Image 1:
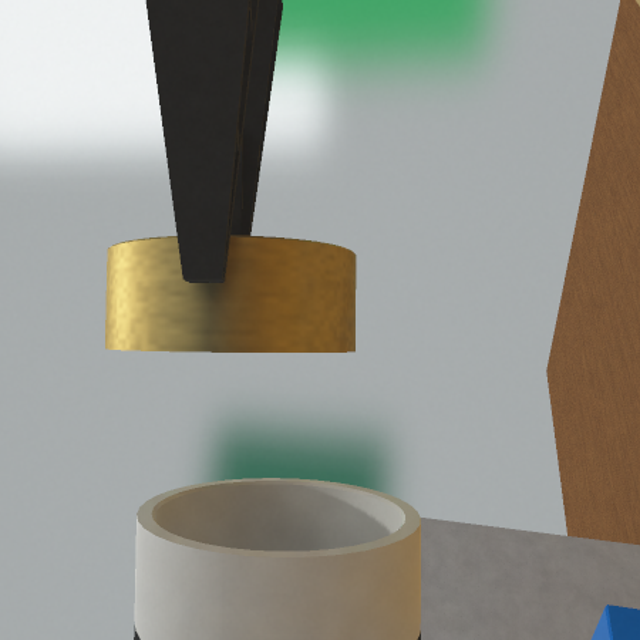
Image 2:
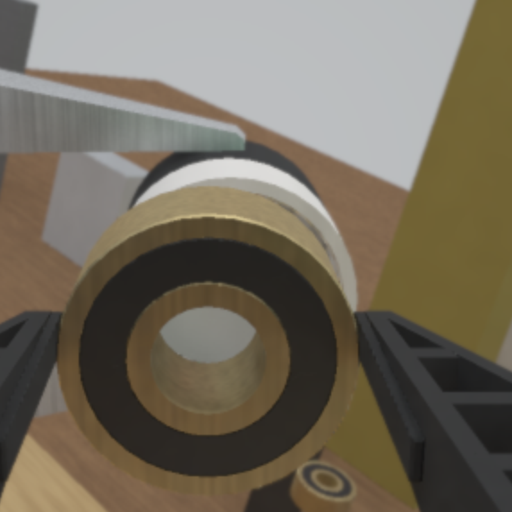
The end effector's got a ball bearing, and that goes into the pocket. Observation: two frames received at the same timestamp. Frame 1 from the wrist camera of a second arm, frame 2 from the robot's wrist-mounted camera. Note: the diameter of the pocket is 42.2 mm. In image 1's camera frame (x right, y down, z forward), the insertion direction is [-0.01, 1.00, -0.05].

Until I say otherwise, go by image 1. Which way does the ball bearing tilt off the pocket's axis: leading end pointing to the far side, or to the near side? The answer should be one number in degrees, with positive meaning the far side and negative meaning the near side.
0
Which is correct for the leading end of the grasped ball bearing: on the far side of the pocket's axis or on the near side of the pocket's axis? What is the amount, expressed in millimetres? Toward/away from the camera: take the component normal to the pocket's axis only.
4.0 mm to the near side
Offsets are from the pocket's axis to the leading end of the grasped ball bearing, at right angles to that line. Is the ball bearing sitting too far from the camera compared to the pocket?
No
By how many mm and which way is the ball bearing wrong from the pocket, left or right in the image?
8.4 mm left
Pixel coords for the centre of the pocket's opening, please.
(278, 509)
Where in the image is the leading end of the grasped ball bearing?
(231, 349)
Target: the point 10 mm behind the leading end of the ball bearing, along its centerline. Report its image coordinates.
(232, 290)
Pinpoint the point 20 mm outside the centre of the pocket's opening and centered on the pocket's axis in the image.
(279, 393)
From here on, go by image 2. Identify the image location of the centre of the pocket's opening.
(230, 300)
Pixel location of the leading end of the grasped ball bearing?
(207, 316)
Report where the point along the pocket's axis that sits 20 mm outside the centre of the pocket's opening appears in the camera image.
(233, 344)
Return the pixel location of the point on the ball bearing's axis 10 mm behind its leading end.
(208, 342)
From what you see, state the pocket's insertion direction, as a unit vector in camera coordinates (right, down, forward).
[0.00, -0.23, 0.97]
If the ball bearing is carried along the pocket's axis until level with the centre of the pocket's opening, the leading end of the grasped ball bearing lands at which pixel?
(207, 259)
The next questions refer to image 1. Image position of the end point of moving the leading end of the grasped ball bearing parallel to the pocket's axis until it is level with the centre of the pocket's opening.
(229, 515)
